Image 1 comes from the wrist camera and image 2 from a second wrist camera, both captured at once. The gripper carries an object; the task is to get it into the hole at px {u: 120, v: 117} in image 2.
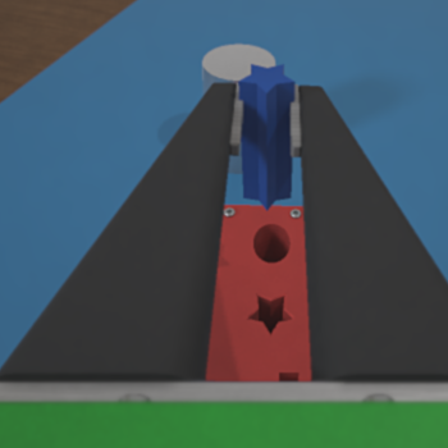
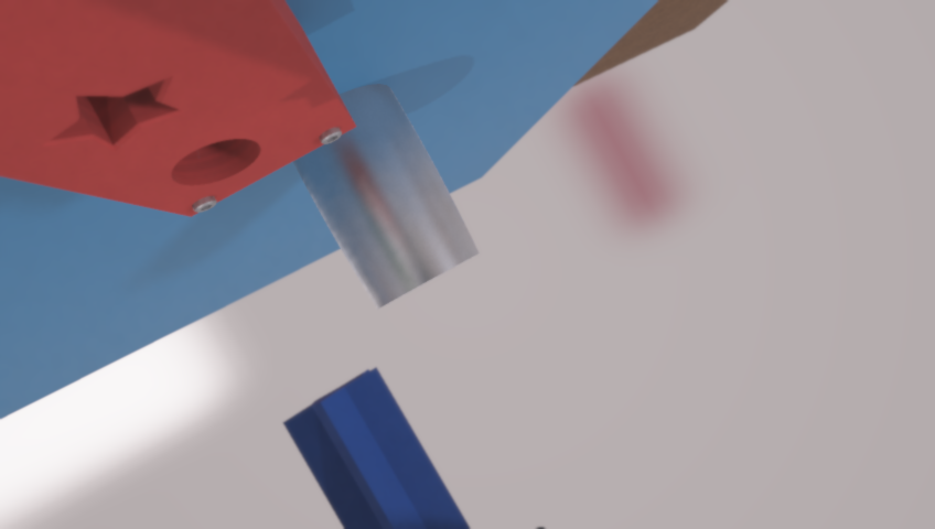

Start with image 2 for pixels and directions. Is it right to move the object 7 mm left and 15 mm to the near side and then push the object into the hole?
Yes. It's already straight, so go ahead.

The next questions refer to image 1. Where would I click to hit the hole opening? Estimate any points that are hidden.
[270, 311]

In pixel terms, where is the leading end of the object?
[267, 192]

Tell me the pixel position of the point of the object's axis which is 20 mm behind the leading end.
[267, 148]

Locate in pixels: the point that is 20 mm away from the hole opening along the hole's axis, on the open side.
[272, 277]

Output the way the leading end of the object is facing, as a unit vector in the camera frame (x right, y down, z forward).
[-0.03, 0.80, 0.60]

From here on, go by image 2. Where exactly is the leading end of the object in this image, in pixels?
[333, 391]

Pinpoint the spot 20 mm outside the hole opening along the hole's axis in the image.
[195, 254]

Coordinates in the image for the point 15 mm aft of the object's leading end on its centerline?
[382, 476]

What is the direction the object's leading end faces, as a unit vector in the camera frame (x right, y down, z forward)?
[-0.51, -0.86, 0.03]

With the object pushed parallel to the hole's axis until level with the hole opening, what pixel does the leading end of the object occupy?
[192, 136]

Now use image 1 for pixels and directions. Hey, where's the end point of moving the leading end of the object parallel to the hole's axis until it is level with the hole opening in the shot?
[264, 274]
